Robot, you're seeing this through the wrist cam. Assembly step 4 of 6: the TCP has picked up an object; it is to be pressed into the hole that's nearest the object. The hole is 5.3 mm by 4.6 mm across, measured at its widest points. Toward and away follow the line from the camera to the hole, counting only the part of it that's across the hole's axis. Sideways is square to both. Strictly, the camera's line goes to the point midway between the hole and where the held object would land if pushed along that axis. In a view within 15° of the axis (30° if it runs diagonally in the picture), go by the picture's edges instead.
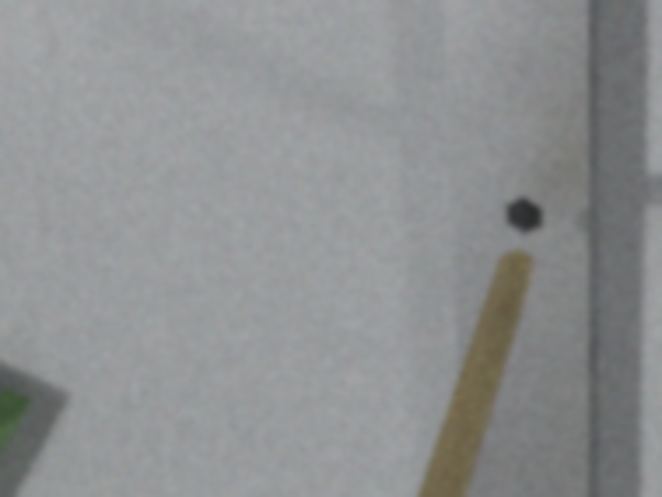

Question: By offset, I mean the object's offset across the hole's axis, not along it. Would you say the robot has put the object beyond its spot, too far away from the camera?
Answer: Yes
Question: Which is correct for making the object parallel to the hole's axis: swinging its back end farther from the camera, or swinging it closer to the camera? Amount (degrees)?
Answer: 3 degrees closer
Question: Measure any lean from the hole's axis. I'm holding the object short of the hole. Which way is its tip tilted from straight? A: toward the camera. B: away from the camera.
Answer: A
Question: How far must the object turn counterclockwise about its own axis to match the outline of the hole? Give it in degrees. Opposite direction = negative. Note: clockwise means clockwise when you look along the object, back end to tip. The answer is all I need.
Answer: 0
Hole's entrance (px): [523, 216]
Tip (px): [517, 263]
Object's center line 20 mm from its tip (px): [483, 369]
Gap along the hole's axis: 8.7 mm
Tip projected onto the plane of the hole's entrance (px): [534, 227]
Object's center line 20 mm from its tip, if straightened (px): [473, 358]
